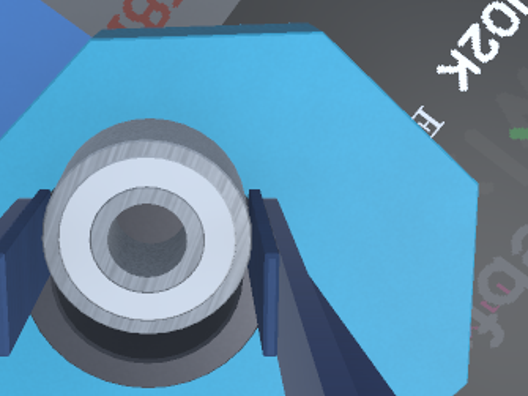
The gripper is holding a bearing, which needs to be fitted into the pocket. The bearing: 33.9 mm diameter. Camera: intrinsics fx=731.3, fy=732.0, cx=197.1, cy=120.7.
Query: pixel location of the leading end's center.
(151, 210)
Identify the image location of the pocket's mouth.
(146, 276)
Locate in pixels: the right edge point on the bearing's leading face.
(244, 223)
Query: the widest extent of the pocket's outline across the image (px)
186
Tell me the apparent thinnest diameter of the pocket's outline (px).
172
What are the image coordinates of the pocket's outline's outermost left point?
(54, 263)
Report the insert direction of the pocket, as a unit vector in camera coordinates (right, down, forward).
[-0.01, -0.22, 0.98]
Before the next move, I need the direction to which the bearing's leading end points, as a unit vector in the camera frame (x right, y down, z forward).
[-0.01, -0.26, 0.97]
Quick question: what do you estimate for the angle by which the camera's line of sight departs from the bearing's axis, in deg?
22
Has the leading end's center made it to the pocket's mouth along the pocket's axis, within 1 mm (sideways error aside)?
Yes
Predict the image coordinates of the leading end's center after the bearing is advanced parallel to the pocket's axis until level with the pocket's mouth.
(151, 208)
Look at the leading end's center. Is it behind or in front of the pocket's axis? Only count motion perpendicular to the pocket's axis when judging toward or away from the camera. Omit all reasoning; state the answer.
In front
